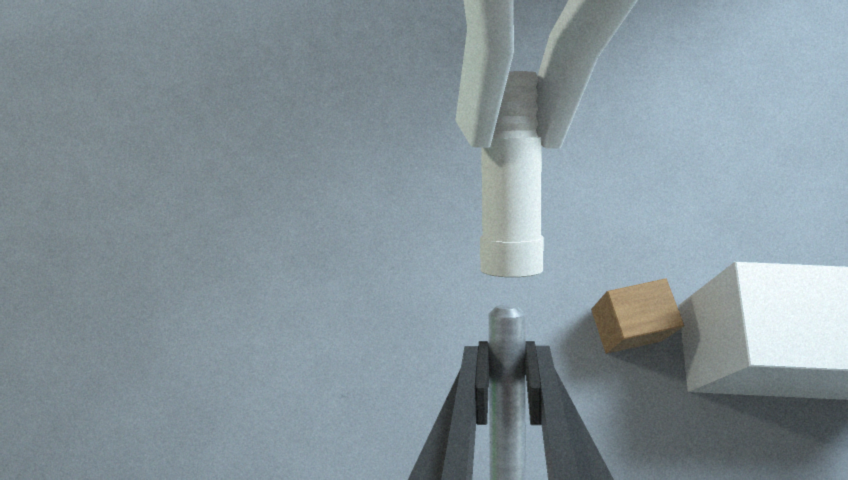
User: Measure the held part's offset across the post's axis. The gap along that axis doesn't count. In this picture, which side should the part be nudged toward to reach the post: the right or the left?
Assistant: It should be nudged toward the left.

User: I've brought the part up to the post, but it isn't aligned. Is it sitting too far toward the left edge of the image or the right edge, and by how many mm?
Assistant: The right edge, 1 mm

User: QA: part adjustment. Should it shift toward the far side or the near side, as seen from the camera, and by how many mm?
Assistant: Far side, 4 mm

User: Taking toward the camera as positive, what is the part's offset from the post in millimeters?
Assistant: 4 mm

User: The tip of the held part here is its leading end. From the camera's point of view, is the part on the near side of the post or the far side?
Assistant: The near side.

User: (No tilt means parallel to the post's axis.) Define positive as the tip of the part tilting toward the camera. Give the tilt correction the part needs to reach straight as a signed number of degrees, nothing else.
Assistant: 5.2

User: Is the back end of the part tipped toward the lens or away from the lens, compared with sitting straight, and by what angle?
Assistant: Toward the lens, 5.2°

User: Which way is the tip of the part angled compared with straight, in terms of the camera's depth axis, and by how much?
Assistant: Away from the camera, 5.2°
